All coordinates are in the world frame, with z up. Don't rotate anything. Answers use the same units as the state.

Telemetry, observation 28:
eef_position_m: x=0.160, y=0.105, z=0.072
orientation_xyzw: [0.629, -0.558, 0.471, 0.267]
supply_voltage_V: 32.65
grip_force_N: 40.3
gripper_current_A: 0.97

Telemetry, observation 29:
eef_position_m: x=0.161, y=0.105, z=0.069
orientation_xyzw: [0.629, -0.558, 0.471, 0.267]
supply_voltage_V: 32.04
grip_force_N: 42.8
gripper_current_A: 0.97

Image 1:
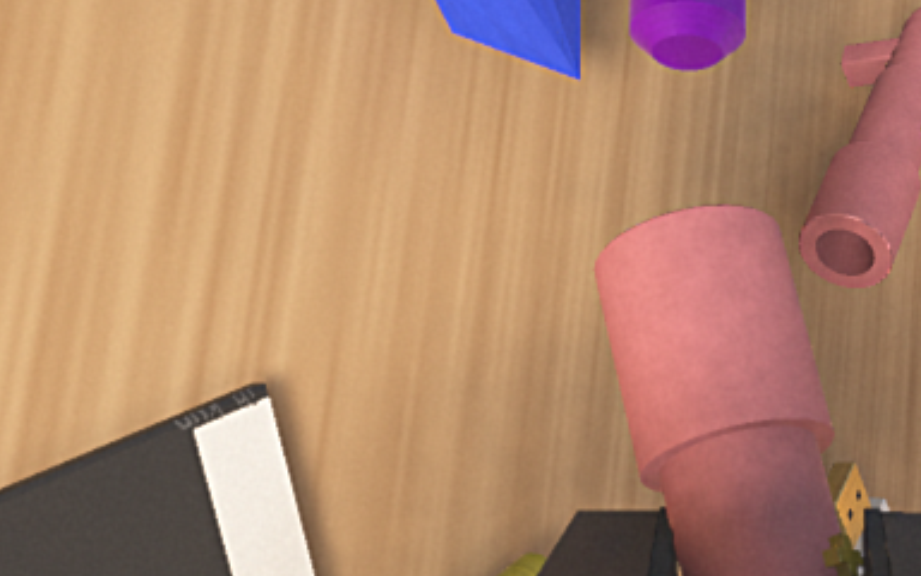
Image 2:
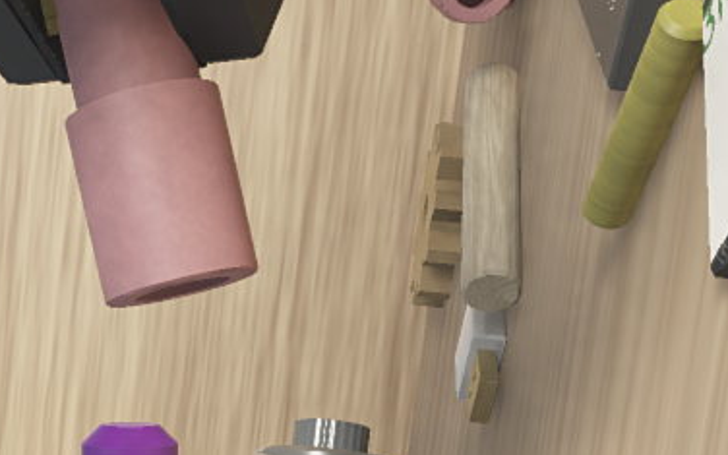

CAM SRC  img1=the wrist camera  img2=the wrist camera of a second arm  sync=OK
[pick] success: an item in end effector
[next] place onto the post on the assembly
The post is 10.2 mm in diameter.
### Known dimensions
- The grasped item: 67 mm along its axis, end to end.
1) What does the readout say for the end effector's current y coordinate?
0.105 m
